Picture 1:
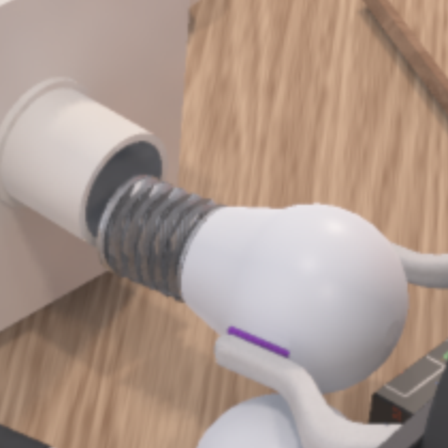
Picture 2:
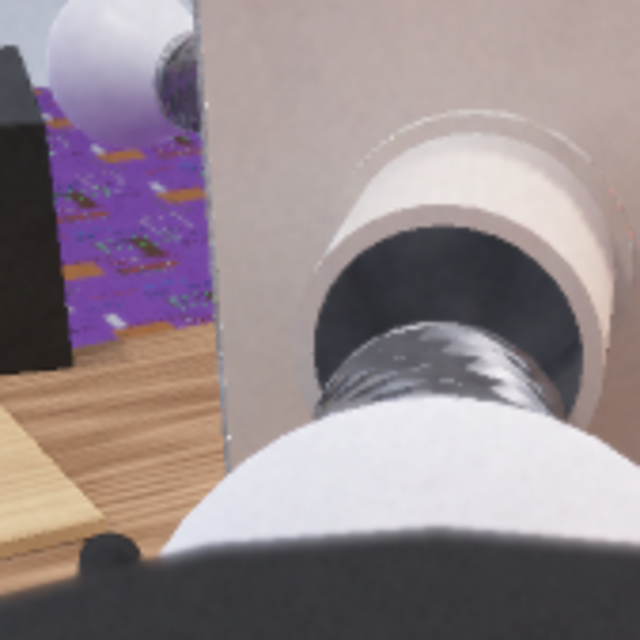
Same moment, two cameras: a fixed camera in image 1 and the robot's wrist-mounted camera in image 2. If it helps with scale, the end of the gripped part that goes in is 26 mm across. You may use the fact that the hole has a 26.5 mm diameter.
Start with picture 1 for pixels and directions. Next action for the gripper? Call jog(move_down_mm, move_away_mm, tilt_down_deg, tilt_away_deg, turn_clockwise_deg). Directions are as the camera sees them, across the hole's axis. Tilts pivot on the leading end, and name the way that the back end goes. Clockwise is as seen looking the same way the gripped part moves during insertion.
jog(-6.2, -5.1, 7, -3, 0)
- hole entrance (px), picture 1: [124, 191]
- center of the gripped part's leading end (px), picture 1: [126, 222]
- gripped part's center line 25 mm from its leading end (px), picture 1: [210, 257]
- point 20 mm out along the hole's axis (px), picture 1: [184, 226]
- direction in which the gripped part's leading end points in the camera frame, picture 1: [-0.79, -0.35, 0.50]
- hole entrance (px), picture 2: [447, 359]
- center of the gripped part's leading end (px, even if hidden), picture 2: [439, 441]
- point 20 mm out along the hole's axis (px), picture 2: [418, 442]
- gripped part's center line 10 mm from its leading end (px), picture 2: [438, 480]
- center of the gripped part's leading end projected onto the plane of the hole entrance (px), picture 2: [441, 434]
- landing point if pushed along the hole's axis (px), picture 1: [121, 219]
